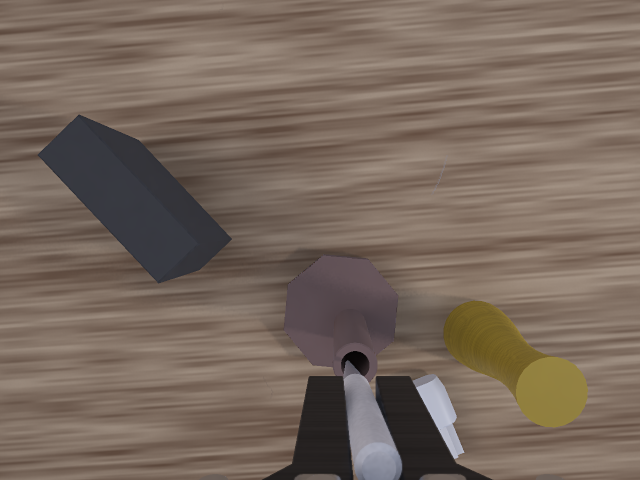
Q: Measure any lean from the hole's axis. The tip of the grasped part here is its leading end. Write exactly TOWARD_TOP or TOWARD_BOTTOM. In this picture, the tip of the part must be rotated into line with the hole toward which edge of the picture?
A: TOWARD_TOP

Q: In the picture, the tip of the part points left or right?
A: left

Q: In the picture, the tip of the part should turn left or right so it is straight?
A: right

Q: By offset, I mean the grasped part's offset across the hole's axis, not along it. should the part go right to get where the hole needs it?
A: yes

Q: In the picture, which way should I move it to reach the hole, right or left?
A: right

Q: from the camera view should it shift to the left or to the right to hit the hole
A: to the right

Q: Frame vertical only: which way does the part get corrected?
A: Toward the bottom

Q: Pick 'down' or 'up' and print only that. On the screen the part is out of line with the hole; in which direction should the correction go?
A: down

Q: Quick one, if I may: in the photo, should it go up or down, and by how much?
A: Down, 1.3 mm
